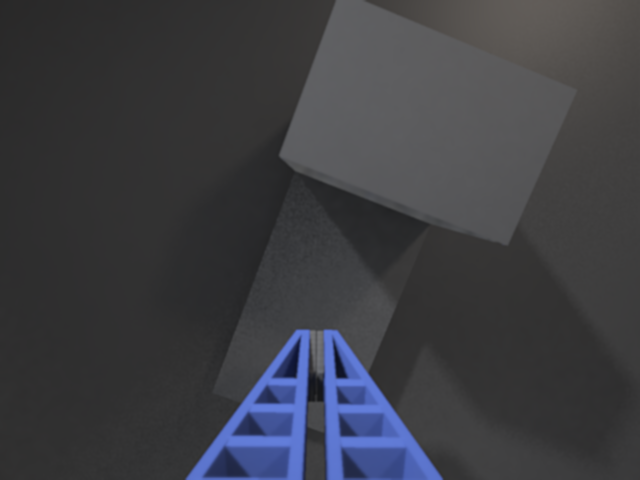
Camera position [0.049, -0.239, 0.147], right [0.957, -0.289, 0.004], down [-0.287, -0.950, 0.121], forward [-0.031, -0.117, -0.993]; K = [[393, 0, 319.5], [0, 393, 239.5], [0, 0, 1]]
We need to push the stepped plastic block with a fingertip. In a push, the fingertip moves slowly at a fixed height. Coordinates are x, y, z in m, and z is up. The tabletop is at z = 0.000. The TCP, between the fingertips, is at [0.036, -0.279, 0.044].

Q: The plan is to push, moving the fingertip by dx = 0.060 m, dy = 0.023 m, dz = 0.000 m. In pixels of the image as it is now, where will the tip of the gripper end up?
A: [512, 198]

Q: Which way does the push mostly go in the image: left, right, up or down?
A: right

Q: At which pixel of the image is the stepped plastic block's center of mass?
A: [363, 208]

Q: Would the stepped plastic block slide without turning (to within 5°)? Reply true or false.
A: false

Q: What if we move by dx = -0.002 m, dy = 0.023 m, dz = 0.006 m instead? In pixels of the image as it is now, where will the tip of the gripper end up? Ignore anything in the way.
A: [283, 272]

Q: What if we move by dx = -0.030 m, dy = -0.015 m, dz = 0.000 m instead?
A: [229, 423]
